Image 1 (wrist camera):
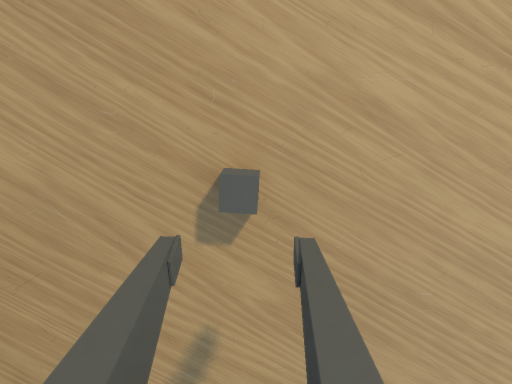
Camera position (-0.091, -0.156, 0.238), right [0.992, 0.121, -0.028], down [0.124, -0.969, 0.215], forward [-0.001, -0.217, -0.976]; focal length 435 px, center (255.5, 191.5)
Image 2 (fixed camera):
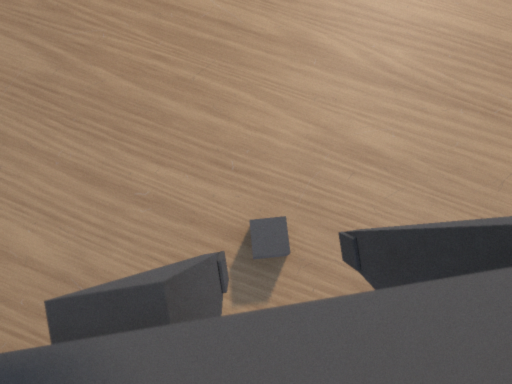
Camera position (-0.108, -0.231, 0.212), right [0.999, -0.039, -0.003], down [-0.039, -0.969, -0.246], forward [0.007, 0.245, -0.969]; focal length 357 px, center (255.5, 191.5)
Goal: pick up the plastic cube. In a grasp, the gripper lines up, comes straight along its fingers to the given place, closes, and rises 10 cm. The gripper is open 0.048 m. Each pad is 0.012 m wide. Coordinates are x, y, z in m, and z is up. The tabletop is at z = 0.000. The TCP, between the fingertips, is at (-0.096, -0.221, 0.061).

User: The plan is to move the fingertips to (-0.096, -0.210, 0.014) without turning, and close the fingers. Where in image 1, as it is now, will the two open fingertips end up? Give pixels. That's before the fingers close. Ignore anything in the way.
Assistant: (201, 197) and (291, 198)

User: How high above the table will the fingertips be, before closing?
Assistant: 0.014 m

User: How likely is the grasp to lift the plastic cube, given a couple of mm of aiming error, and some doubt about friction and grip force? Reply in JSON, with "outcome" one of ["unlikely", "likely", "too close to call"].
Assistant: {"outcome": "likely"}

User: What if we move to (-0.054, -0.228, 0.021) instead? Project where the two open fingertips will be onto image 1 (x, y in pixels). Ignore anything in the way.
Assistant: (275, 244) and (368, 245)

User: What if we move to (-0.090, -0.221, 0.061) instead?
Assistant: (196, 248) and (308, 249)
